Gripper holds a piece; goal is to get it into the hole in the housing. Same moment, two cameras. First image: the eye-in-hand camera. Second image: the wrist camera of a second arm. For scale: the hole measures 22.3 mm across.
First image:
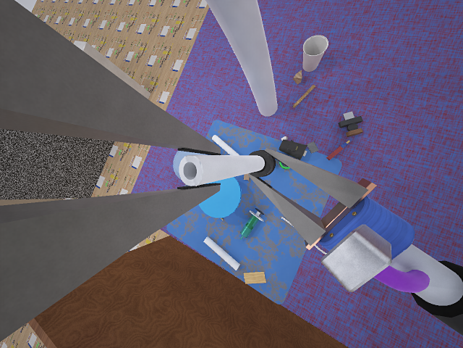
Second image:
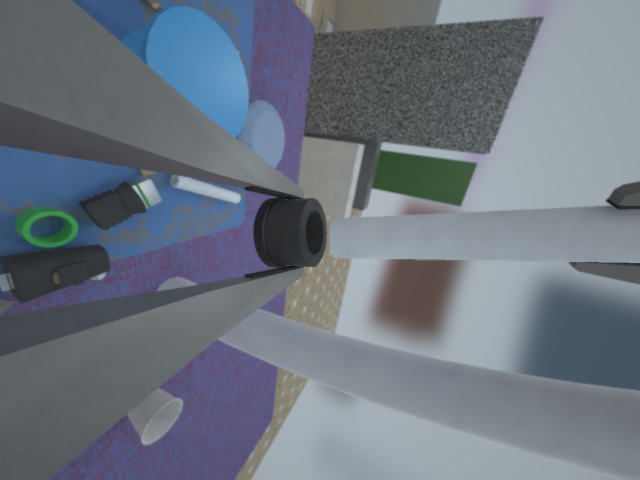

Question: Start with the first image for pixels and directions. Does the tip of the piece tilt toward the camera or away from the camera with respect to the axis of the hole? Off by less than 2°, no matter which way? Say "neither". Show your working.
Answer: If it were straight, the piece would be seen about 16° from end-on
It's seen about 19° from end-on
Its rear end leans 19 - 16 = 3° away from the camera, so its tip points toward the camera
Final answer: Toward
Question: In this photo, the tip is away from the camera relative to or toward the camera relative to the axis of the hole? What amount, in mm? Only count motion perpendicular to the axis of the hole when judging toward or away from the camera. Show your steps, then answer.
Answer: The first image: tip at (257, 163), hole at (257, 164)
The second image: tip at (335, 238), hole at (315, 232)
Let g be the gap along the axis, d the offset away from the first image's camera, and s the offset downward in the first image
s ≈ -1.1 mm
In the first image it looks 0.4 mm out along the axis: 0.28 g + 0.96 d + 0.01 s = 0.4
In the second image it looks 9.4 mm out along the axis: 0.92 g + 0.28 d - 0.27 s = 9.4
Solving: g = 10.7 mm, d = -2.7 mm
Final answer: Toward, 2.7 mm
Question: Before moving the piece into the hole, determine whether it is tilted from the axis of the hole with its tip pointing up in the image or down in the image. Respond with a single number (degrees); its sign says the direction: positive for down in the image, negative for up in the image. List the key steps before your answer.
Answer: Tip at (257, 163)
50 mm back along its center line: (239, 165)
If it were straight, that would be at (242, 165)
The difference has a component of 0.9 px up in the image
At about 1.06 px/mm, that's 0.9 / 1.06 = 0.8 mm
Its rear end leans asin(0.8 / 50) = 1° that way, so its tip points down in the image
Final answer: 1
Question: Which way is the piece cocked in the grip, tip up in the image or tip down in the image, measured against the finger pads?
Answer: Up
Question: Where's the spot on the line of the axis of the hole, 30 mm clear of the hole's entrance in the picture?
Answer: (250, 165)
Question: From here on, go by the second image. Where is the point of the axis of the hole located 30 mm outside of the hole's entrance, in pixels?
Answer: (377, 232)
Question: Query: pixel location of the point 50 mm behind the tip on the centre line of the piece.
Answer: (457, 236)
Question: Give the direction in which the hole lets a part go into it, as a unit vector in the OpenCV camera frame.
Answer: [-0.92, 0.00, 0.39]
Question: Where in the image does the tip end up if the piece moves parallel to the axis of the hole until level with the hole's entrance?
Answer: (314, 238)
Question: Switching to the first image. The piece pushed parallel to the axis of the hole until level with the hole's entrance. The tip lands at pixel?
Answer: (259, 162)
